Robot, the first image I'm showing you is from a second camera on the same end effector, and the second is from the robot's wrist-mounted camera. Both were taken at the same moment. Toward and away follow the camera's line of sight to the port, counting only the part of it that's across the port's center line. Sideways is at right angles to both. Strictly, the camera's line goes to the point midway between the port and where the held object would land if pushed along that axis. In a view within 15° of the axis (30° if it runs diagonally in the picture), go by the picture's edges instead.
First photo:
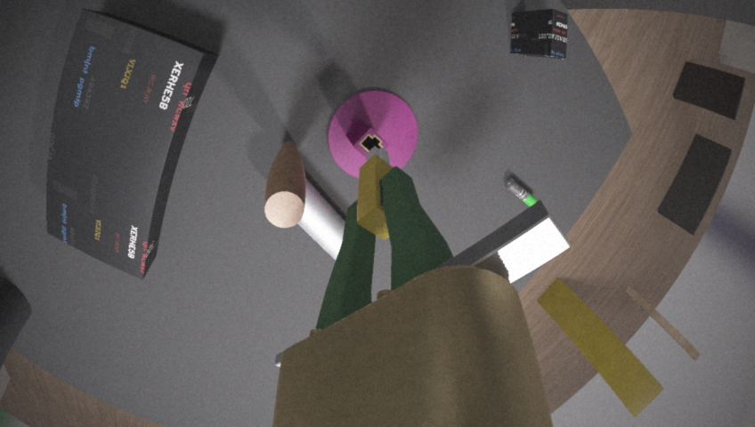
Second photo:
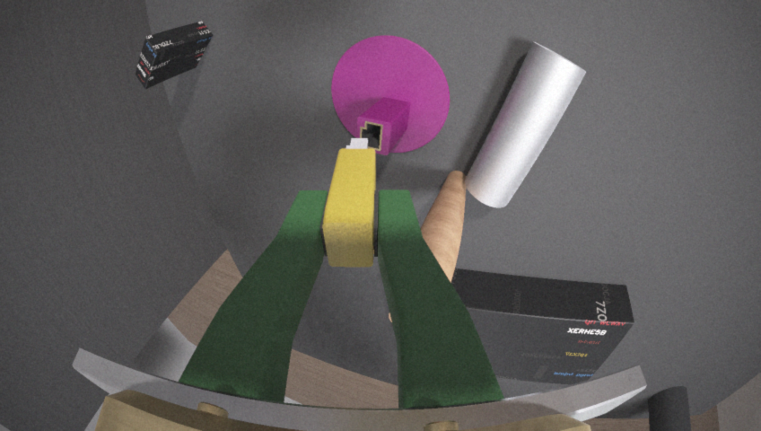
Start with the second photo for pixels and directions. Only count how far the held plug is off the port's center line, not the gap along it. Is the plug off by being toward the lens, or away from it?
Toward the lens, 1.3 mm.
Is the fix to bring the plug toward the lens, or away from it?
Away from the lens, 1.3 mm.
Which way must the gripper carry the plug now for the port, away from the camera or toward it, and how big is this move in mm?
Away from the camera, 1.3 mm.
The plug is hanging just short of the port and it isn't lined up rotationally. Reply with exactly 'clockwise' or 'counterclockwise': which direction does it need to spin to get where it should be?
clockwise
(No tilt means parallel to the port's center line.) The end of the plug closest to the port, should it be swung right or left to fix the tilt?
It should be swung right.
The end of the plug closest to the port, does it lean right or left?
It leans left.
